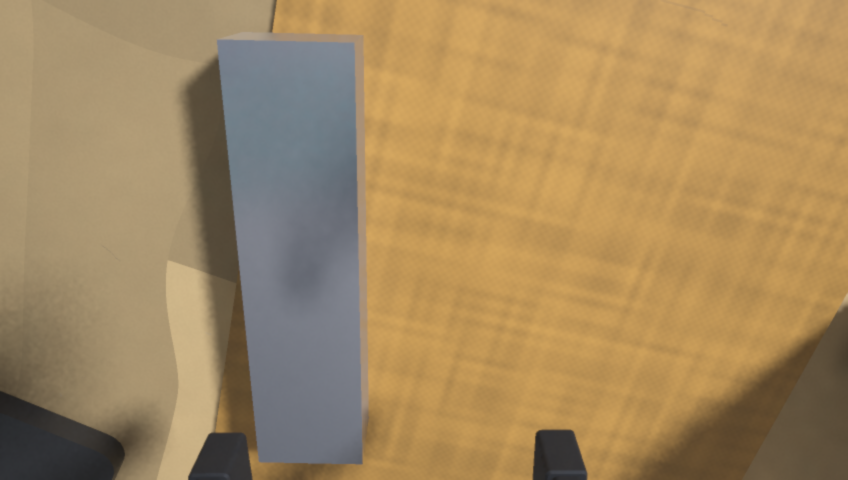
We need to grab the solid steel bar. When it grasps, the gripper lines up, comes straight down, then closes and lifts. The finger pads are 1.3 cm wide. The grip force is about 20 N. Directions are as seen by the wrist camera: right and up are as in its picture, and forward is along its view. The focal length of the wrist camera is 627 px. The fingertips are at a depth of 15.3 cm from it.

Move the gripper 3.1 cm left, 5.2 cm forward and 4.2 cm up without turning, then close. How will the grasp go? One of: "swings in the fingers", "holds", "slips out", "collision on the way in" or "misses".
holds

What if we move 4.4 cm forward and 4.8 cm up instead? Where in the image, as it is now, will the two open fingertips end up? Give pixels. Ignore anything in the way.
[289, 256] and [508, 253]

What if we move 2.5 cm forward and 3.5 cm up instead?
[274, 305] and [518, 303]
